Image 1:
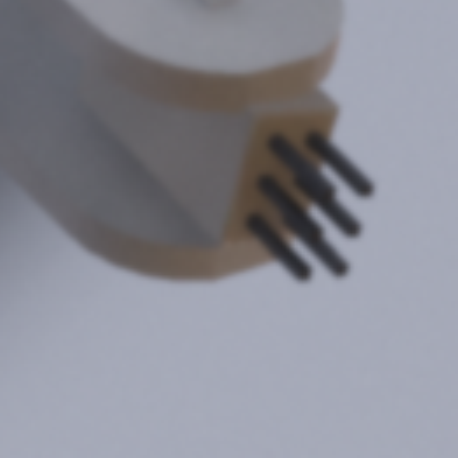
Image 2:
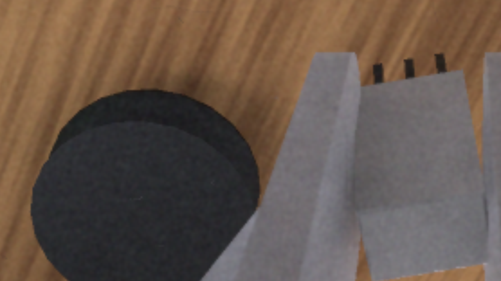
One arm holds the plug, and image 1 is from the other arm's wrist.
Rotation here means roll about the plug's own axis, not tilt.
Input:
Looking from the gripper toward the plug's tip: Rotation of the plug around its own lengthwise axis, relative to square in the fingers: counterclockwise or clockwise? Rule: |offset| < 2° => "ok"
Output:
counterclockwise

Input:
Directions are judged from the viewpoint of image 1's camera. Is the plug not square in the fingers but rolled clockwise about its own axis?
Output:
yes

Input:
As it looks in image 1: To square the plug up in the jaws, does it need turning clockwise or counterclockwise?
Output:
counterclockwise

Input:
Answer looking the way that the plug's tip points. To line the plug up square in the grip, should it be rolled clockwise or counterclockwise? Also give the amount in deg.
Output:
clockwise, 9°

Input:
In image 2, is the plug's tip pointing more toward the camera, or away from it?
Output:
away
